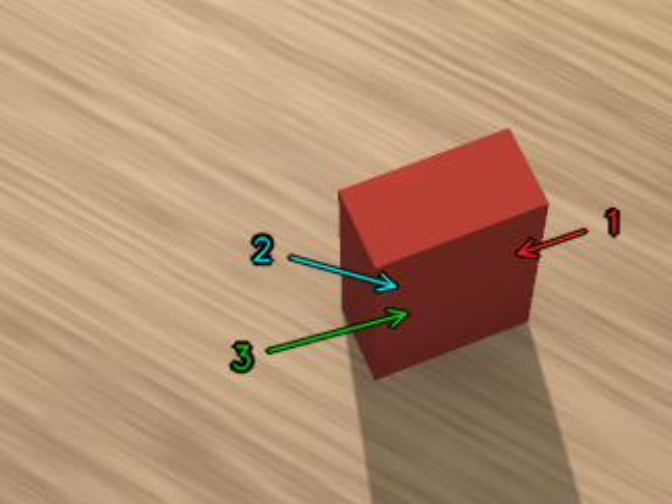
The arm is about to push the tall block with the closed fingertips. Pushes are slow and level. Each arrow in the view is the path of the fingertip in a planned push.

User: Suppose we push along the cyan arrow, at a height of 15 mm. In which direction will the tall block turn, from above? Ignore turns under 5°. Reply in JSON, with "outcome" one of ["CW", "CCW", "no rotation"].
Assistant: {"outcome": "CCW"}
